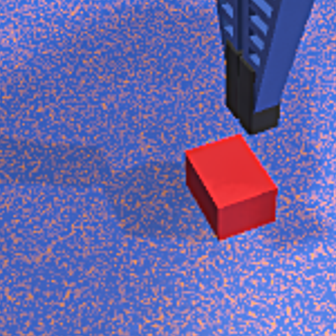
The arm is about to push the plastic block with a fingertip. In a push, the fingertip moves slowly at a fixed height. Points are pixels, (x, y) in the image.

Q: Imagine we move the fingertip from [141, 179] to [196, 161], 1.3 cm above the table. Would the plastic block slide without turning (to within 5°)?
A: No
